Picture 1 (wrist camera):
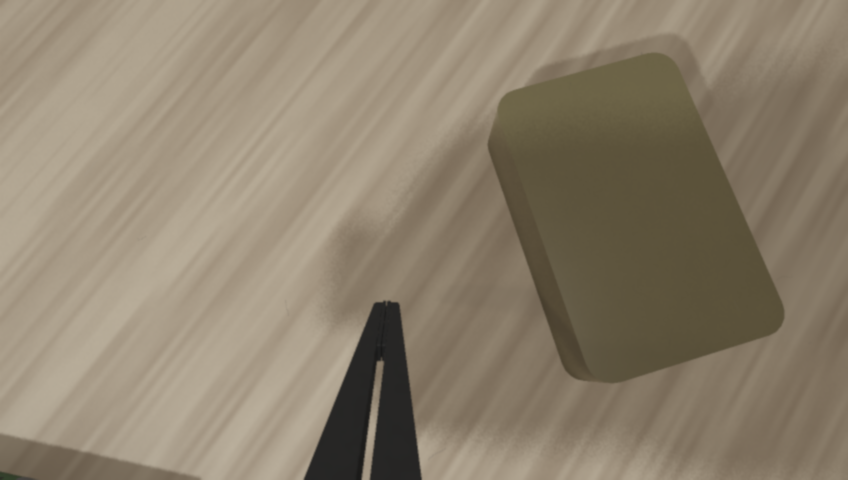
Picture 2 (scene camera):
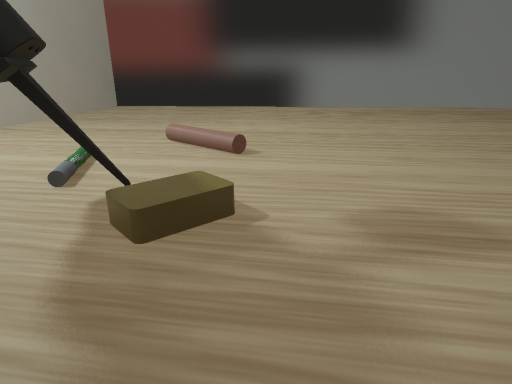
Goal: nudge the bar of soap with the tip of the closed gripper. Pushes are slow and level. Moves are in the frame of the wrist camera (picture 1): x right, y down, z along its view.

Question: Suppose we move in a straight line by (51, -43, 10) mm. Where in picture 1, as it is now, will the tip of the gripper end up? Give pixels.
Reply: (562, 158)

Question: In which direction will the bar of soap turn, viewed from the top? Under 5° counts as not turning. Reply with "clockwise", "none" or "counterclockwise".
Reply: clockwise
